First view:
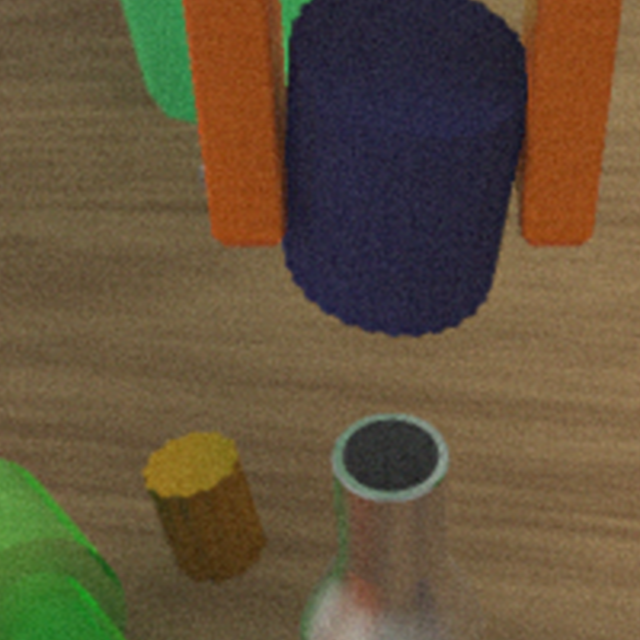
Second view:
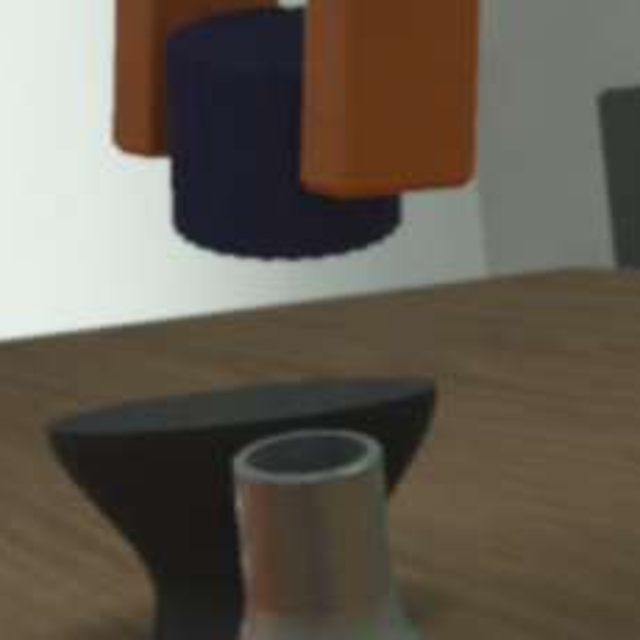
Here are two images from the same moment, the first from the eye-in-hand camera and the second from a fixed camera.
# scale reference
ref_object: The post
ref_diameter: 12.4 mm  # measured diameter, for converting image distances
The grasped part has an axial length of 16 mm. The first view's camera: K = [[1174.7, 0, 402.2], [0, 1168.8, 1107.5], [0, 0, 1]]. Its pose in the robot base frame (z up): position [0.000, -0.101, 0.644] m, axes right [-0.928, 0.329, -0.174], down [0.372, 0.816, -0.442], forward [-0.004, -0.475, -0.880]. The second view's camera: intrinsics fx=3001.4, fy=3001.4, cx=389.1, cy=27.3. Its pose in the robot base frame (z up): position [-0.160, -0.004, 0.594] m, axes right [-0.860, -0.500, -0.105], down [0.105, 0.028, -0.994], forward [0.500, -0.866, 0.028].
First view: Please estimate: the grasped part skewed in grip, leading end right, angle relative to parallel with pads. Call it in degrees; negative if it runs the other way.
-7

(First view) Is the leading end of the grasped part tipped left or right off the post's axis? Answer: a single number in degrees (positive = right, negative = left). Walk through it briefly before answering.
Leading end at (389, 259)
10 mm back along its center line: (403, 135)
If it were straight, that would be at (387, 133)
The difference has a component of 15.9 px right
At about 12.4 px/mm, that's 15.9 / 12.4 = 1.3 mm
Its rear end leans asin(1.3 / 10) = 7° that way, so its leading end points left
So: -7

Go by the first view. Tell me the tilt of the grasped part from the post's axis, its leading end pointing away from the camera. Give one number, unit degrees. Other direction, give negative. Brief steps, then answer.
Leading end at (389, 259)
10 mm back along its center line: (403, 135)
If it were straight, that would be at (387, 133)
The difference has a component of 1.0 px towards the camera
At about 8.16 px/mm, that's 1.0 / 8.16 = 0.1 mm
Its rear end leans asin(0.1 / 10) = 1° that way, so its leading end points away from the camera
So: 1

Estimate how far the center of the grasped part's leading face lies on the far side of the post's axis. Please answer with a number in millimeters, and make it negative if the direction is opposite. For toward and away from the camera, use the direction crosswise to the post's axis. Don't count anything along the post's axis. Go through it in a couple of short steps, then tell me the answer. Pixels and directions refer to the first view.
The first view: leading end at (389, 259), post at (390, 455)
The second view: leading end at (286, 220), post at (307, 454)
Let g be the gap along the axis, d the offset away from the first view's camera, and s the offset to the right in the first view
s ≈ 0.0 mm
In the first view it looks 15.2 mm out along the axis: 0.75 g + 0.66 d = 15.2
In the second view it looks 0.2 mm across the axis (right is positive): 0.79 d + 0.62 s = 0.2
Solving: g = 20.0 mm, d = 0.3 mm
So: 0.3
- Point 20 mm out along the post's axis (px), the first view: (388, 261)
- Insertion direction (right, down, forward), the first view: [0.00, 0.34, 0.94]
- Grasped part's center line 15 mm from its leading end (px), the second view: (283, 45)
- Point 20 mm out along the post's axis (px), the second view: (285, 221)
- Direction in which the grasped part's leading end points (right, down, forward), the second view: [0.01, 0.96, 0.29]
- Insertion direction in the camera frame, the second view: [0.08, 0.98, 0.18]
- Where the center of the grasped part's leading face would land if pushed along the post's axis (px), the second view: (308, 453)
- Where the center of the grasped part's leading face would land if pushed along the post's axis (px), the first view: (391, 454)
